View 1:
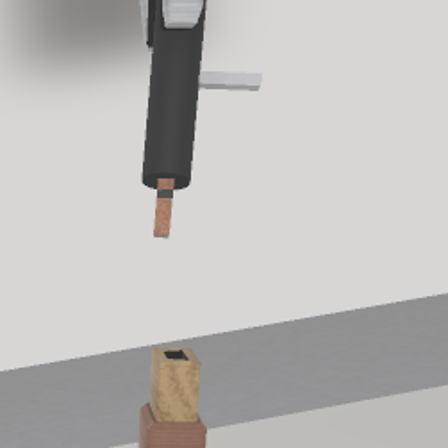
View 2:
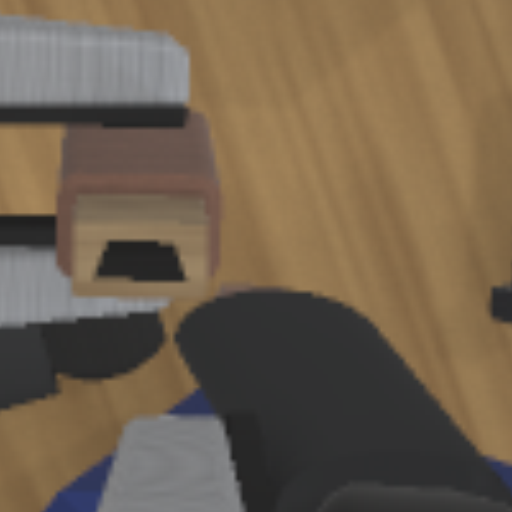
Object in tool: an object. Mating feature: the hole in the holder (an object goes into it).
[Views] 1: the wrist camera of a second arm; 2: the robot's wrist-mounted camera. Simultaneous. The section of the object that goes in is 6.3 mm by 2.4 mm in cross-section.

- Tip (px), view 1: (161, 235)
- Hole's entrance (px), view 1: (175, 355)
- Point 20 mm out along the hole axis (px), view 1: (182, 218)
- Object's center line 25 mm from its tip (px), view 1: (175, 65)
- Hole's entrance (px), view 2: (140, 261)
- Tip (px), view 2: (250, 300)
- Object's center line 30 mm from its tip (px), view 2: (376, 479)
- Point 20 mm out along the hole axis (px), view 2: (143, 338)
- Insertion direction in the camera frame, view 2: [0.02, -0.22, 0.98]
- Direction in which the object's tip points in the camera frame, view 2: [-0.16, -0.28, 0.94]
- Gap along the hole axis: 17.0 mm
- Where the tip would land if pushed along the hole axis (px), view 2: (237, 238)
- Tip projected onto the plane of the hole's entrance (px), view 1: (156, 345)
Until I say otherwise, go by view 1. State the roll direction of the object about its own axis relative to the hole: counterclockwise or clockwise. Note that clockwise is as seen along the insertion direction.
Clockwise
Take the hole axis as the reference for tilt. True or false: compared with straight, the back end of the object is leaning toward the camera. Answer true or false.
false
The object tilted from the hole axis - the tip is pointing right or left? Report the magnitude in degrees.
Left, 2°
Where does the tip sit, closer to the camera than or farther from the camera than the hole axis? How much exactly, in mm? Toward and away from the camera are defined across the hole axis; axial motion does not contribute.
Farther, 7.0 mm
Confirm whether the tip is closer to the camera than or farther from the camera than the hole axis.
Farther
